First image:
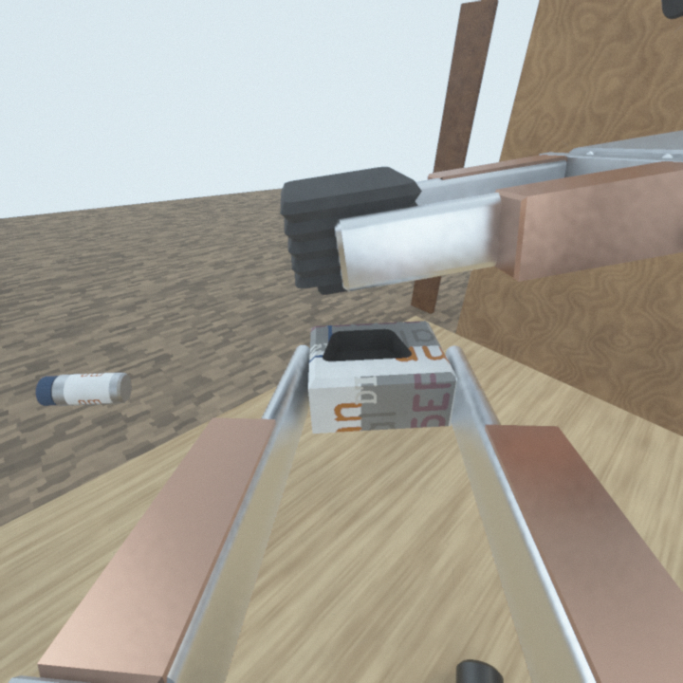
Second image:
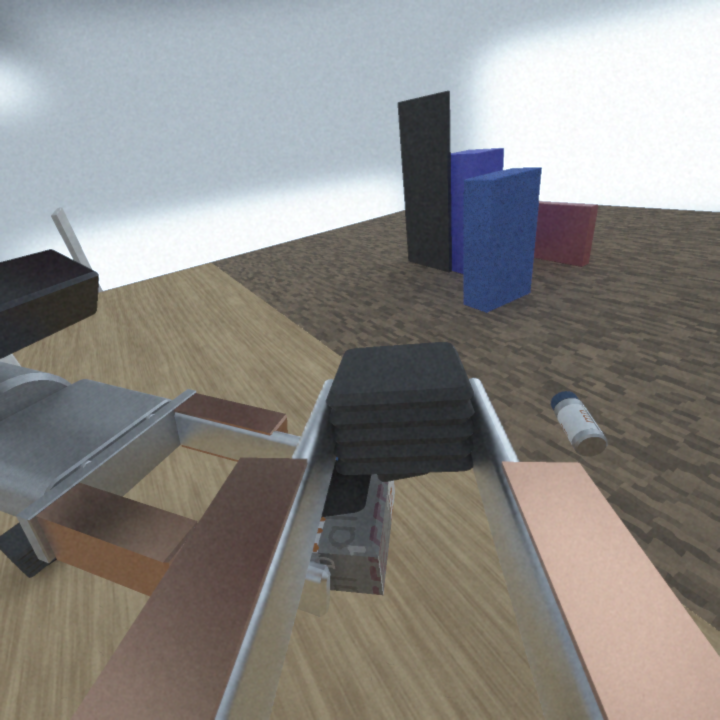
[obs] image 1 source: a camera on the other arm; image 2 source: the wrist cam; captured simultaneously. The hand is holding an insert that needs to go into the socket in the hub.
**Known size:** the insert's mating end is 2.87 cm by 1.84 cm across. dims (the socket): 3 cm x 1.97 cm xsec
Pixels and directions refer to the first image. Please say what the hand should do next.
Swing the insert's tail end 5° to the right, pivoting on its leading end. Twist it 5° clockwise, as seen from its tail end. Shift the insert 4.0 mm to the right and 23.8 mm nearer to the camera. Then push it straight in.
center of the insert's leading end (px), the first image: x=353, y=280
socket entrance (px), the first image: x=364, y=344
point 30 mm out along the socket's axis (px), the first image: x=365, y=261
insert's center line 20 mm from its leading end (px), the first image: x=347, y=228
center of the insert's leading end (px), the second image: x=404, y=456
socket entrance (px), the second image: x=343, y=487
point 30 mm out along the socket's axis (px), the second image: x=332, y=422
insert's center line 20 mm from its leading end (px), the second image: x=400, y=407
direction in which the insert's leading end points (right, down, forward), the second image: [0.11, 0.93, 0.35]
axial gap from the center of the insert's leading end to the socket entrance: 14.0 mm
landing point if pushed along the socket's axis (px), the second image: x=407, y=486
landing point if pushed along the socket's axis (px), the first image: x=354, y=312
